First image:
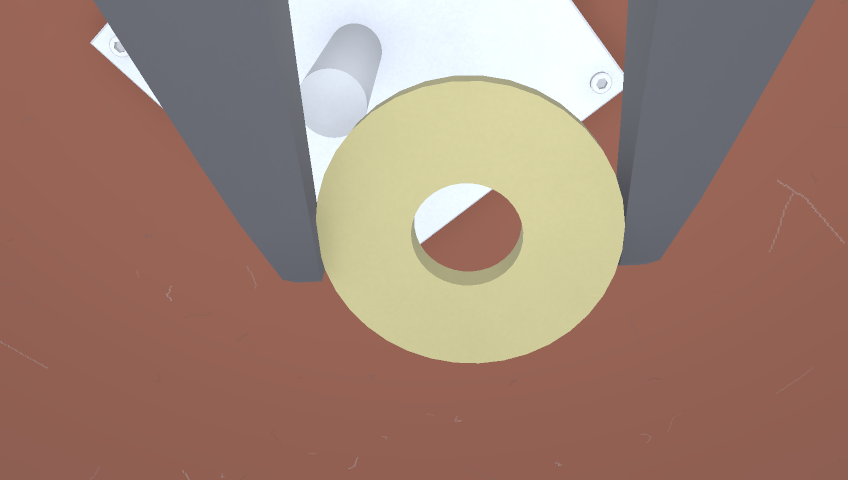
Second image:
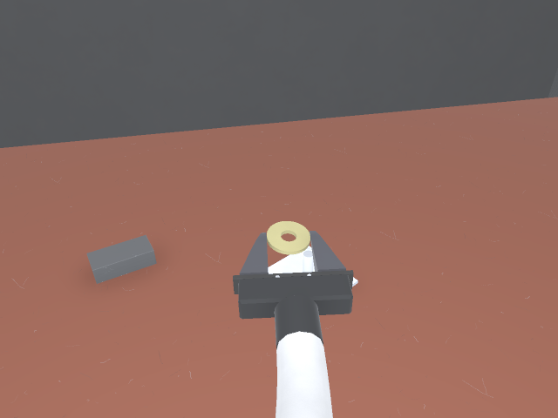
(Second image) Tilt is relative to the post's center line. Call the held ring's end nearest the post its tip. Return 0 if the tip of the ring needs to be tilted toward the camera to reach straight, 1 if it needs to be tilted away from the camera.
0
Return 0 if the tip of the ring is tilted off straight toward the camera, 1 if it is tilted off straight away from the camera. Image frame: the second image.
1
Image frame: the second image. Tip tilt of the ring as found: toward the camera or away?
As found, the tip is tilted 5° away from the camera.
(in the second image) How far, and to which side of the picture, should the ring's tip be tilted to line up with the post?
5° to the right
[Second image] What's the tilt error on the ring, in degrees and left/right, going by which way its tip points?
5° left
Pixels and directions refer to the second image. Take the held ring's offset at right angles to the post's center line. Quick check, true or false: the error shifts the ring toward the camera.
False
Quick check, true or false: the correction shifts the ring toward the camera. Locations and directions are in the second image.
True
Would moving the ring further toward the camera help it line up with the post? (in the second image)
Yes
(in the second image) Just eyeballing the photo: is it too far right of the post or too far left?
It's too far left.
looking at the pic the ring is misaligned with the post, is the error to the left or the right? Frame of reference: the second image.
to the left
